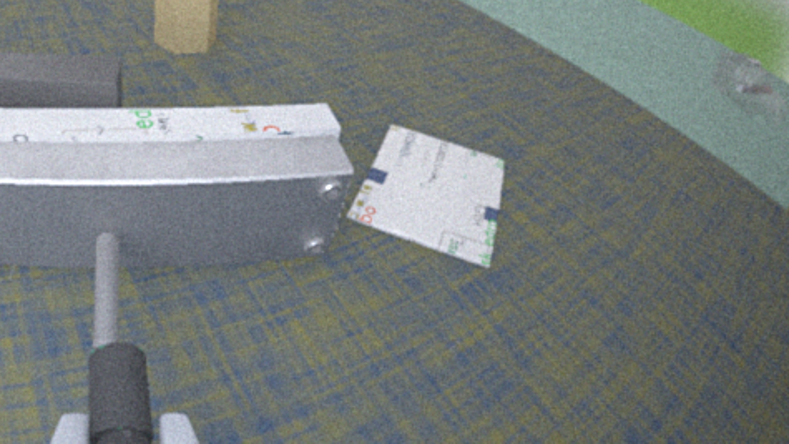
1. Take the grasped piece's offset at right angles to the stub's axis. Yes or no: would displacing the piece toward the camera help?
No
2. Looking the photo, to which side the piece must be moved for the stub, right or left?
Left
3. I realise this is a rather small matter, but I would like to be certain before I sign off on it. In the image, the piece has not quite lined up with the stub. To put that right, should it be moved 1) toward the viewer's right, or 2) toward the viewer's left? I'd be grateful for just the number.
2
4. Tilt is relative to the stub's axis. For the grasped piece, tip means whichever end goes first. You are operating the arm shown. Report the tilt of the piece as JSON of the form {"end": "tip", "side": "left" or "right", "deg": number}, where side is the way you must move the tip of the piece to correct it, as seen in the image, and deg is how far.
{"end": "tip", "side": "right", "deg": 2}
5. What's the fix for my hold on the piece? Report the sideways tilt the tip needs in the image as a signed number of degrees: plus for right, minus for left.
2°
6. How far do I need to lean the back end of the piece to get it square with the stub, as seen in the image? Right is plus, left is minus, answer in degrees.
-2°
